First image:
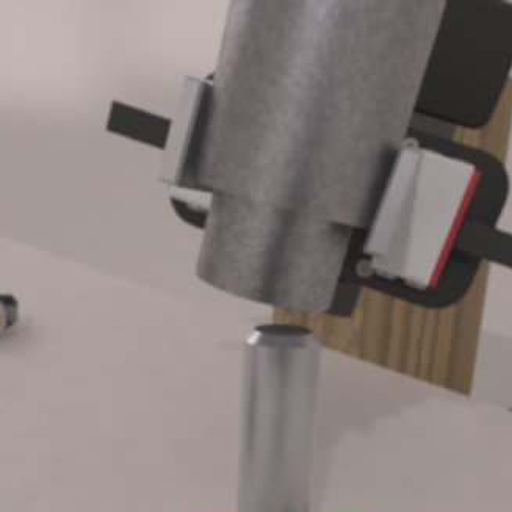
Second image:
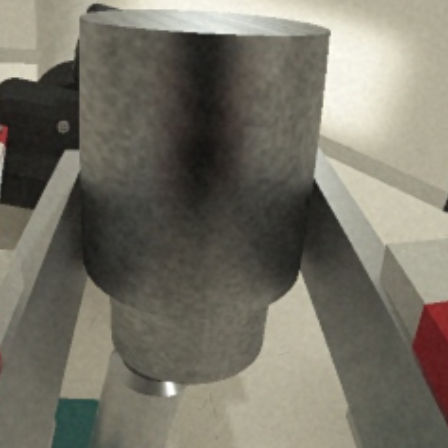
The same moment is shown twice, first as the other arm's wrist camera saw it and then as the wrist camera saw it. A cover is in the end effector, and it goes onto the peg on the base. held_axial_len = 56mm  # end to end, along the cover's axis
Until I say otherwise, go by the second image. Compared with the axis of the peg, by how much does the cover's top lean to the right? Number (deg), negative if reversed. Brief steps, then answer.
Lower end at [187, 333]
50 mm back along its center line: [203, 58]
If it were straight, that would be at [271, 68]
The difference has a component of 68.0 px to the left
At about 6.74 px/mm, that's 68.0 / 6.74 = 10.1 mm
Its top leans asin(10.1 / 50) = 12° that way, so its lower end points to the right
Answer: -12
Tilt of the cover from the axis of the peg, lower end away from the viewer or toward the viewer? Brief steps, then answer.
If it were straight, the cover would be seen about 53° from end-on
It's seen about 51° from end-on
Its top leans 53 - 51 = 2° toward the viewer, so its lower end points away from the viewer
Answer: Away
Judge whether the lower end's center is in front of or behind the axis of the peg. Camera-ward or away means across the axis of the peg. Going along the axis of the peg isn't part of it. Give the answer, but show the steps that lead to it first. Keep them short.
The second image: lower end at [187, 333], peg at [152, 359]
The first image: lower end at [262, 289], peg at [283, 329]
Let g be the gap along the axis, d the offset away from the second image's camera, and s the offset to the right in the second image
s ≈ 4.6 mm
In the second image it looks 6.4 mm out along the axis: 0.76 g + 0.65 d - 0.02 s = 6.4
In the first image it looks 7.7 mm out along the axis: 0.98 g - 0.19 d + 0.07 s = 7.7
Solving: g = 7.7 mm, d = 1.0 mm
Answer: Behind
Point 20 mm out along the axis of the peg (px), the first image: [289, 228]
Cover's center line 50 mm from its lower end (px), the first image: [333, 14]
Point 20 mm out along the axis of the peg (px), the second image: [178, 275]
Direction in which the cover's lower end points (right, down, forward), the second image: [-0.05, 0.96, 0.28]
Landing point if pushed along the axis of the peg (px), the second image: [177, 363]
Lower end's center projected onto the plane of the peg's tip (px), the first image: [260, 327]
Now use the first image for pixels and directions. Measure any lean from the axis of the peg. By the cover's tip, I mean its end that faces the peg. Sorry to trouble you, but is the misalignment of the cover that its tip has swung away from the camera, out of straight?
Yes
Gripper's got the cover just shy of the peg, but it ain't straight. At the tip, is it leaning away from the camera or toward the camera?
Away
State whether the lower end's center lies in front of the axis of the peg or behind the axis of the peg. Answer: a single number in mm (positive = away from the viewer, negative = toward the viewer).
0.8
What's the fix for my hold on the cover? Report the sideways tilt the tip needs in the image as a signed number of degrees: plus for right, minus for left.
12°
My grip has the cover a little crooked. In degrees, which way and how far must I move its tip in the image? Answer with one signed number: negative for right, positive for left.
-12°
